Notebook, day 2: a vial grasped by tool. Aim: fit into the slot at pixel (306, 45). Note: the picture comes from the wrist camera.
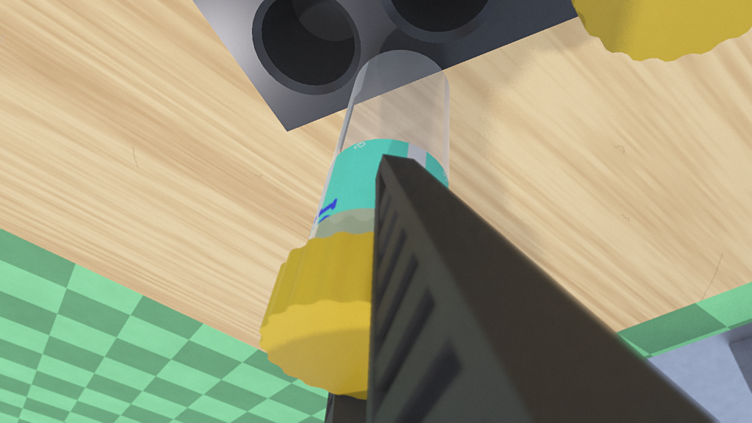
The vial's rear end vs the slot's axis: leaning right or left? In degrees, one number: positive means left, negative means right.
-1.1
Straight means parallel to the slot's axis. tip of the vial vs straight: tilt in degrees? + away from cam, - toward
-2.0°
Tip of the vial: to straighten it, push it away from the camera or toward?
Away
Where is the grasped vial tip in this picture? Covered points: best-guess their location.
(401, 93)
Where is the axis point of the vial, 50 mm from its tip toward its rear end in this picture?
(380, 236)
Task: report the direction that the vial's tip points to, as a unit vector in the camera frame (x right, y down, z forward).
[0.12, -0.72, 0.69]
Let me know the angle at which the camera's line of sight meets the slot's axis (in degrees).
28.2°
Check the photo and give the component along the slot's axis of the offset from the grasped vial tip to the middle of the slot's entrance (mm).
7.6 mm
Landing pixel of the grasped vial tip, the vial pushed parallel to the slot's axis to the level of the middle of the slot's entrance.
(404, 79)
